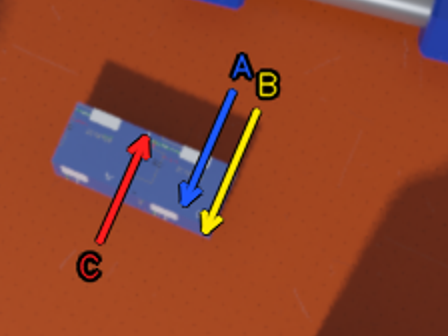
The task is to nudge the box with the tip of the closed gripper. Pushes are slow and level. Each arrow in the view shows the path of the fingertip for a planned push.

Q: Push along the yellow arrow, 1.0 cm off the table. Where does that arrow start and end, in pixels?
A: From [256, 111] to [205, 230]

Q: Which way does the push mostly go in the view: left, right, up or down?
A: down

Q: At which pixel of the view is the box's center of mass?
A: [144, 171]

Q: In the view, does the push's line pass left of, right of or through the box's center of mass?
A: Right of it

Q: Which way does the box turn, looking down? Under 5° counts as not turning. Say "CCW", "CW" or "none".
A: CW
